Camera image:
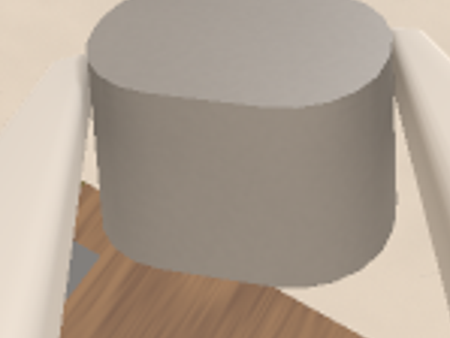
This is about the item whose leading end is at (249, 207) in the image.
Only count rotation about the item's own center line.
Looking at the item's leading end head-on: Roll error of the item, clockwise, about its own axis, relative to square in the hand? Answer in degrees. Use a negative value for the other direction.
-20
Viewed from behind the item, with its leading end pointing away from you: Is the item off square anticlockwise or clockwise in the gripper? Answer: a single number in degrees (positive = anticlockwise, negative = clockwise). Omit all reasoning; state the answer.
-20
